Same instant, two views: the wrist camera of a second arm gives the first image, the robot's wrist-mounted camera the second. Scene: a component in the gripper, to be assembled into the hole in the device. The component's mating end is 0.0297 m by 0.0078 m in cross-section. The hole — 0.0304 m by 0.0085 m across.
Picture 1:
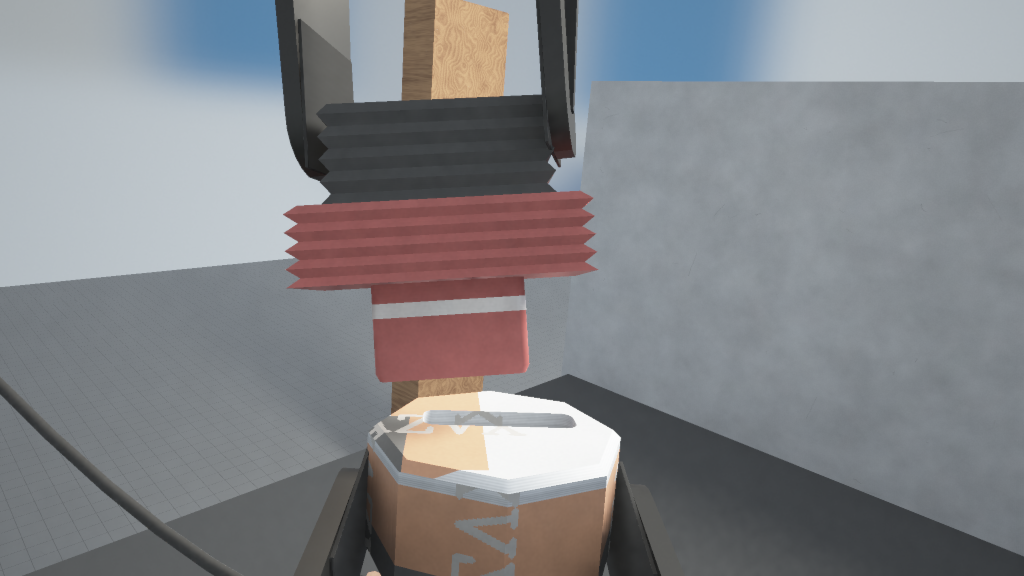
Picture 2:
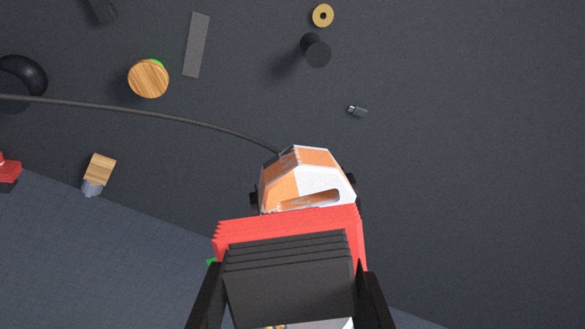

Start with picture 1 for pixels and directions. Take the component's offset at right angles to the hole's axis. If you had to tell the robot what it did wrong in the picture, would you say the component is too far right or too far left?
I'd say it's too far left.
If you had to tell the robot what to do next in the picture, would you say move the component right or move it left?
I'd say move it right.
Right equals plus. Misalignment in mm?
-10 mm
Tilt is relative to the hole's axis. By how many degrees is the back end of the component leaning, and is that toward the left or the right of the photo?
6.8°, toward the left.
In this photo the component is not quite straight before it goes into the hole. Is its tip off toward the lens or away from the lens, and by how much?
Toward the lens, 8.9°
